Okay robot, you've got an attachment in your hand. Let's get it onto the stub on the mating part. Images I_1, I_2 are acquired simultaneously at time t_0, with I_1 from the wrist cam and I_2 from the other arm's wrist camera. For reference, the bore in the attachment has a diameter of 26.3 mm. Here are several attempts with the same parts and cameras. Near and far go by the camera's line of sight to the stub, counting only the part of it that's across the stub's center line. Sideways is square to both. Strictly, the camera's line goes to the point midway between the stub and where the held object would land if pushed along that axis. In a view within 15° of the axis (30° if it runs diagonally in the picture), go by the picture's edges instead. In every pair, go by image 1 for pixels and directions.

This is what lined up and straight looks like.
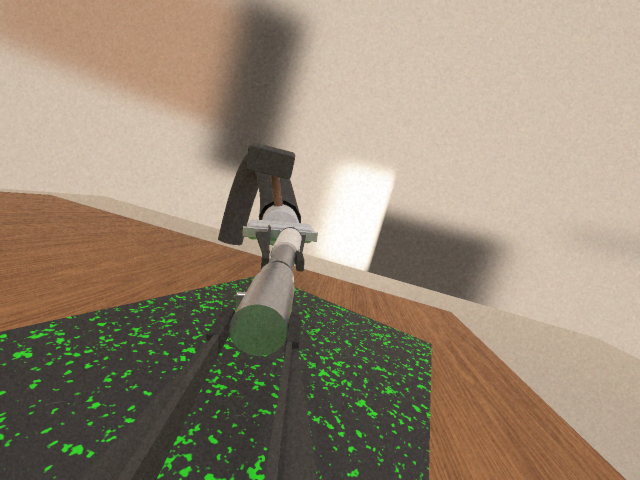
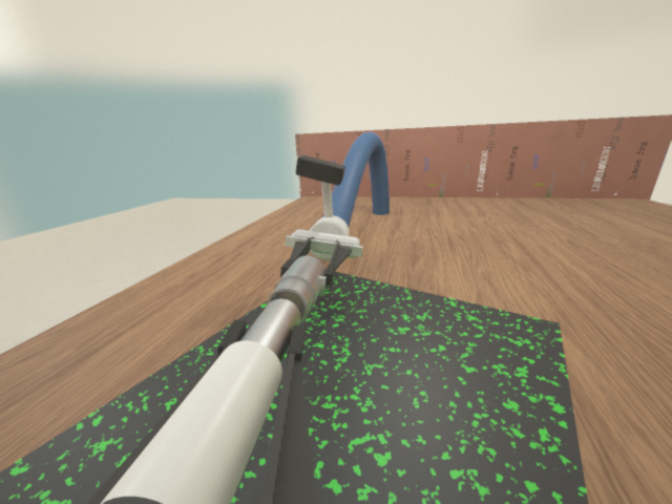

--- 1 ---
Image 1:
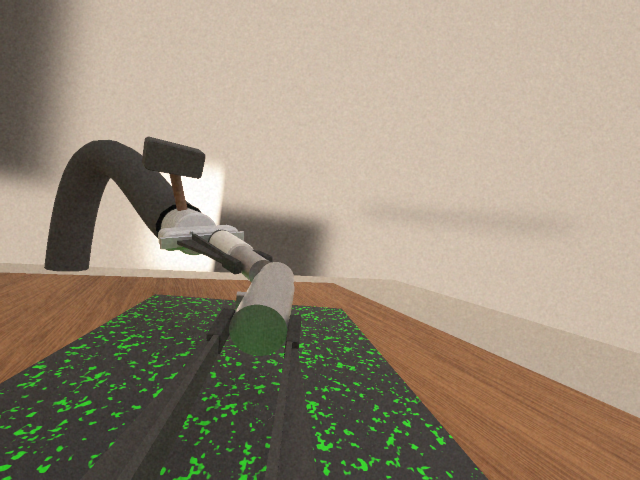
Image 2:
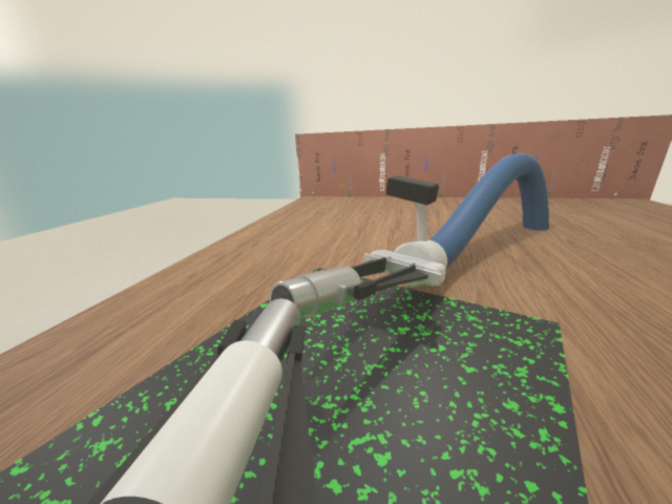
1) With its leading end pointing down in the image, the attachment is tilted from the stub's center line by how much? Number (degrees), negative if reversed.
-23
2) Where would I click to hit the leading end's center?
(276, 278)
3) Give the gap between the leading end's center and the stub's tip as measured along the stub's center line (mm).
18.7 mm

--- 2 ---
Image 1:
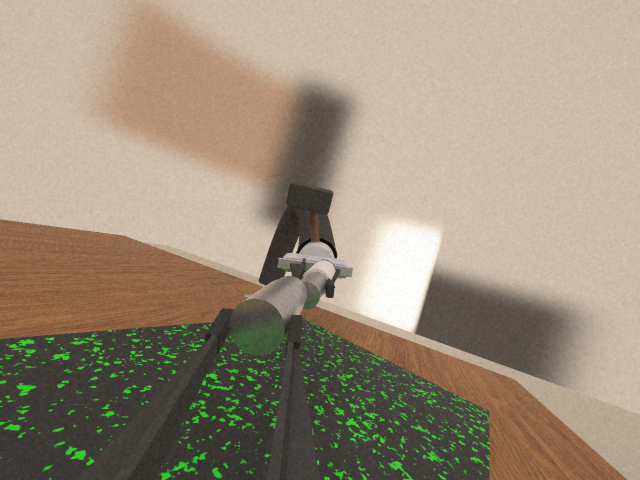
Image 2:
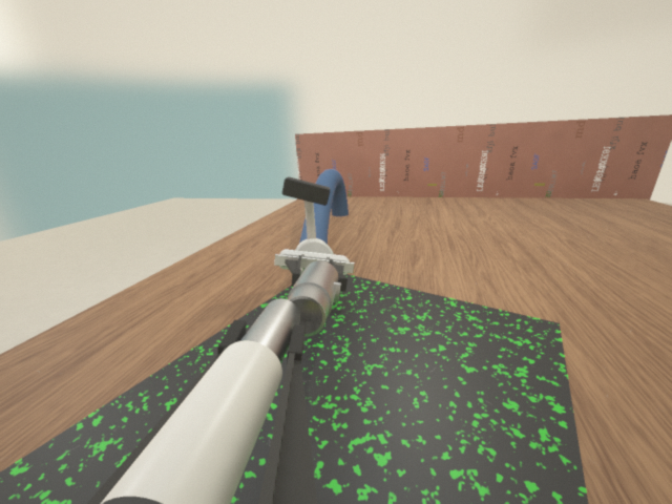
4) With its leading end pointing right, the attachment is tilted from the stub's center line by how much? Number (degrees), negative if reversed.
0
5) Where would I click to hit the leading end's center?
(290, 293)
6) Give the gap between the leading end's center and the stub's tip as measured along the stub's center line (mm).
2.4 mm

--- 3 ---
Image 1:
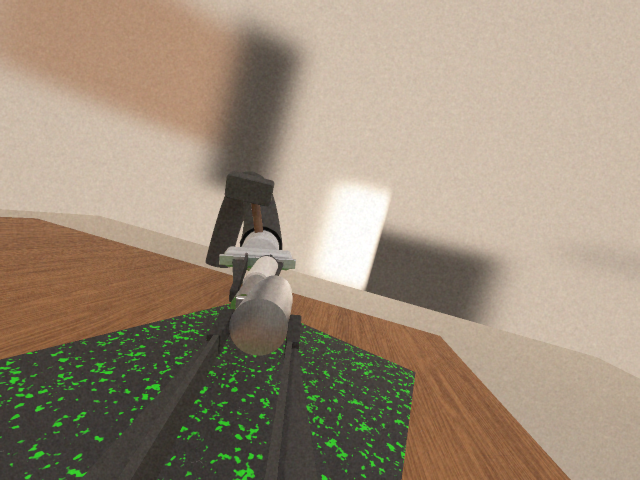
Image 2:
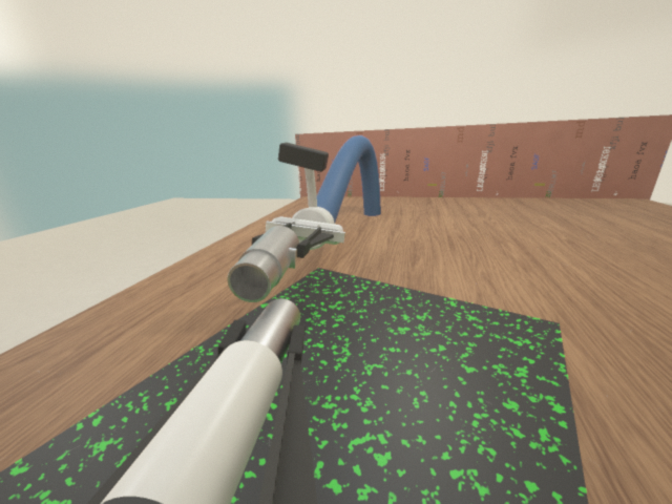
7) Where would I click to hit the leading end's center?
(274, 292)
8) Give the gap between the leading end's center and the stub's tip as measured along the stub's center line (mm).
3.9 mm
